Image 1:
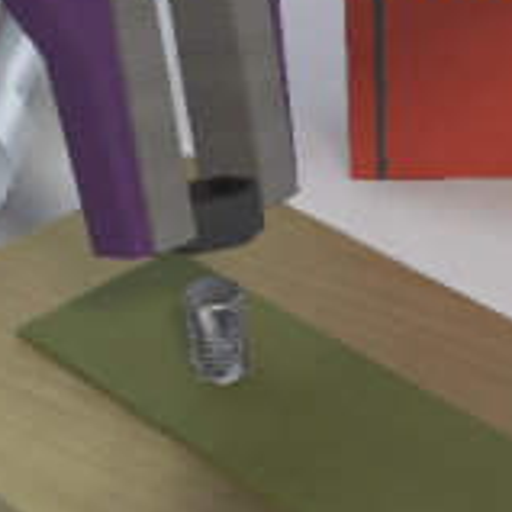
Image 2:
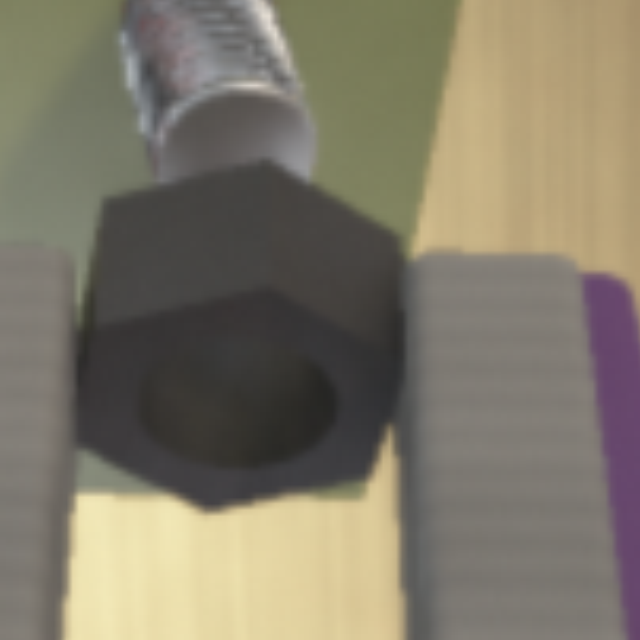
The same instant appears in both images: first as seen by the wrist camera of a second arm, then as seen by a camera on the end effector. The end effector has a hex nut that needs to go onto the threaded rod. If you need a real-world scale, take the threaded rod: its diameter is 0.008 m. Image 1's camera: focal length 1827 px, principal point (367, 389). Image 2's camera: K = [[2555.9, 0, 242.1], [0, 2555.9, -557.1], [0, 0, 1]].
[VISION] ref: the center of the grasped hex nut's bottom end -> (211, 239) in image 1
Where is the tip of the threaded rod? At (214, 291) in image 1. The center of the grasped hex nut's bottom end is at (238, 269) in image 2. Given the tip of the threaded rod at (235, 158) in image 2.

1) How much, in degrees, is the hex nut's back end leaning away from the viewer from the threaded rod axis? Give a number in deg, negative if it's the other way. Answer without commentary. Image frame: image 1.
17
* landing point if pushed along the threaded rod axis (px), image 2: (212, 171)
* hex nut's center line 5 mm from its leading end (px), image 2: (237, 367)
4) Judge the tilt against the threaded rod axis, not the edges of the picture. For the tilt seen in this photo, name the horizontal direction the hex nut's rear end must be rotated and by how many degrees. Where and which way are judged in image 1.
Right, 5°
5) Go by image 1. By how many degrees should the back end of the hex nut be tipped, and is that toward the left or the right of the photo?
5°, toward the right.
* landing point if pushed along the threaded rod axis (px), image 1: (215, 286)
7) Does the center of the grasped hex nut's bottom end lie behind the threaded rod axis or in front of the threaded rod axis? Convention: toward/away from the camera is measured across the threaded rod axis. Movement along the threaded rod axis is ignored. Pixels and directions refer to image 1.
behind
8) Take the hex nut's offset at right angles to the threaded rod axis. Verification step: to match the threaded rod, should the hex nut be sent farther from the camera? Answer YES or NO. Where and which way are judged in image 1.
NO
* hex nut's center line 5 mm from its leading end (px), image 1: (205, 203)
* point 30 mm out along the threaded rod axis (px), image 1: (196, 91)
